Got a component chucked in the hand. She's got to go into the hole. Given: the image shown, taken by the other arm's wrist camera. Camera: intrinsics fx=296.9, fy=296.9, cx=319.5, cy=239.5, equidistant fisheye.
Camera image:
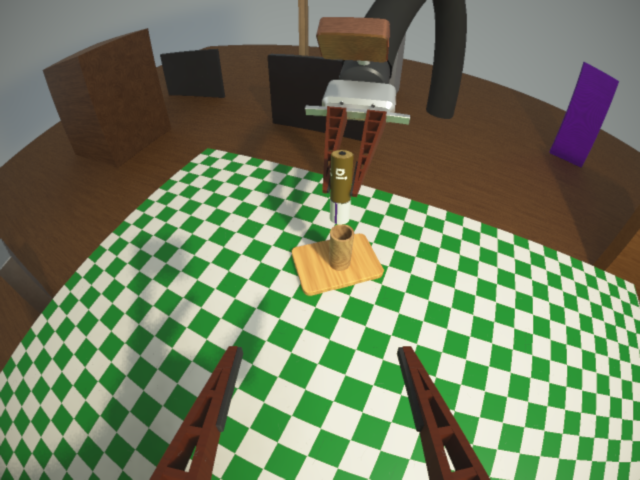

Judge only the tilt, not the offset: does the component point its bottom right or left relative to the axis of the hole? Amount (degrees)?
right, 1°
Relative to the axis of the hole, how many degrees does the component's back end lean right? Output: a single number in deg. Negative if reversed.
-1
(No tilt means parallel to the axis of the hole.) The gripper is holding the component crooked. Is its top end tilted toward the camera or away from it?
away
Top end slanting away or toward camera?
away
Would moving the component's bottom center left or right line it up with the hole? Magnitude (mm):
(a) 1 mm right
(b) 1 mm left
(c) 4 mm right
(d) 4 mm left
c
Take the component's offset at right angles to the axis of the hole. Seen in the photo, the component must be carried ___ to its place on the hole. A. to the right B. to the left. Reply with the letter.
A
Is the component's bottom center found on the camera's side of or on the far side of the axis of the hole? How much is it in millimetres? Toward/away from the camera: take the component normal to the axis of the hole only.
far side, 1 mm
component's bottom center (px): [339, 218]
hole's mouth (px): [342, 232]
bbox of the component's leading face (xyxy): [329, 213, 349, 224]
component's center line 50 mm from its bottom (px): [341, 170]
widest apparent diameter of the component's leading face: 20 px
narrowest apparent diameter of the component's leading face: 11 px
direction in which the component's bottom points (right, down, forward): [0.00, 0.77, 0.64]
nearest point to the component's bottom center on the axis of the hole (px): [343, 219]
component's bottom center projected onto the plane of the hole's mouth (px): [338, 231]
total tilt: 8°
